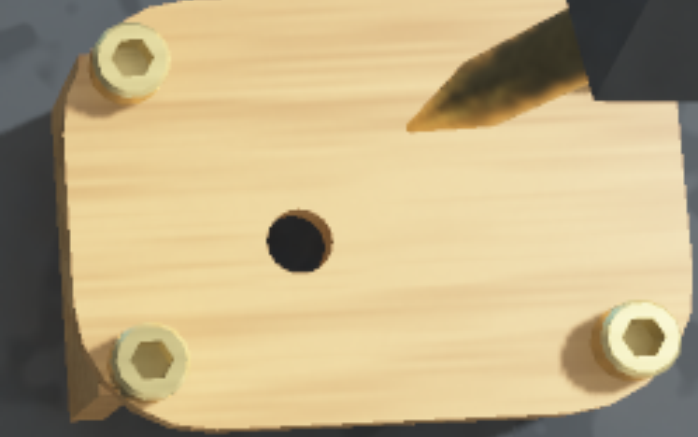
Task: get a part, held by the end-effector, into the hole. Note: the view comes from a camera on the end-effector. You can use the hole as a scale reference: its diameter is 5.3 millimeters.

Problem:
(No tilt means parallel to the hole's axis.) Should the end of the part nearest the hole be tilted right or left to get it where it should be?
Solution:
right
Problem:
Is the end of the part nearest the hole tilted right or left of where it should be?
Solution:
left
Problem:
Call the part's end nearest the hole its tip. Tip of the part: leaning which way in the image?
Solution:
Left
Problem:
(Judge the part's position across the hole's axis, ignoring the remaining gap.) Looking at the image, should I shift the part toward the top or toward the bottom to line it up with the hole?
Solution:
Shift it toward the bottom of the image.
